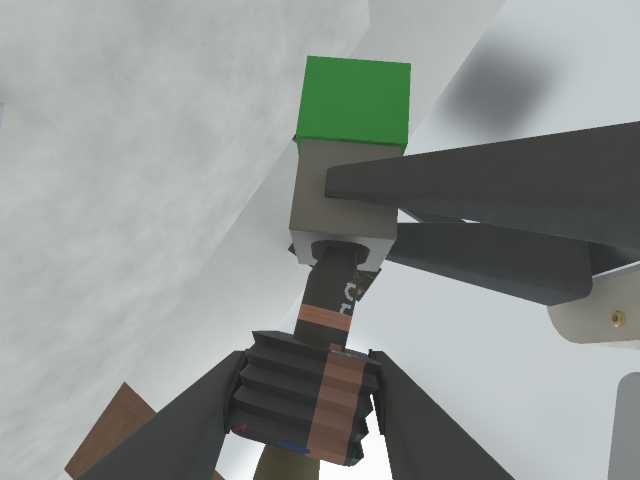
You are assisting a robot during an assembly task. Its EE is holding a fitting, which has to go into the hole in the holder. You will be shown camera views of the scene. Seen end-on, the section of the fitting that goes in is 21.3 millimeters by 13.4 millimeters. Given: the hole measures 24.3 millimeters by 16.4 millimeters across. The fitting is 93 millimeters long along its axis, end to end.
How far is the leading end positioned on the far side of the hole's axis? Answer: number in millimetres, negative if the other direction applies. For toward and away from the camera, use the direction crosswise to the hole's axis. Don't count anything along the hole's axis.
-4
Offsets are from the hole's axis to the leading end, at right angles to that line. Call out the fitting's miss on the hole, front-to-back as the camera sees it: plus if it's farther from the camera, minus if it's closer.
-4 mm
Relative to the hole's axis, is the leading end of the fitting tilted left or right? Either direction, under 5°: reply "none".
Right
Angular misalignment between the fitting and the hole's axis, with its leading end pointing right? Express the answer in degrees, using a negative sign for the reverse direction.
8.0
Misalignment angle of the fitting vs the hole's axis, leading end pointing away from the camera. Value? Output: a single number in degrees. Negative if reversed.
-4.6
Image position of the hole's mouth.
(339, 253)
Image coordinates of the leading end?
(340, 253)
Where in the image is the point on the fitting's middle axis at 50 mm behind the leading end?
(294, 445)
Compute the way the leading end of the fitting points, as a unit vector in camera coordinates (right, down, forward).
[0.24, -0.94, 0.22]
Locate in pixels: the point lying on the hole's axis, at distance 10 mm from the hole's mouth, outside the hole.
(336, 287)
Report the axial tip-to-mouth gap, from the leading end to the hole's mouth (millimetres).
1 mm
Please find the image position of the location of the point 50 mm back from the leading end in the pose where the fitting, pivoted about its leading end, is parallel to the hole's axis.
(321, 455)
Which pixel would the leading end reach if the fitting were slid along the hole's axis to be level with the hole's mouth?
(341, 249)
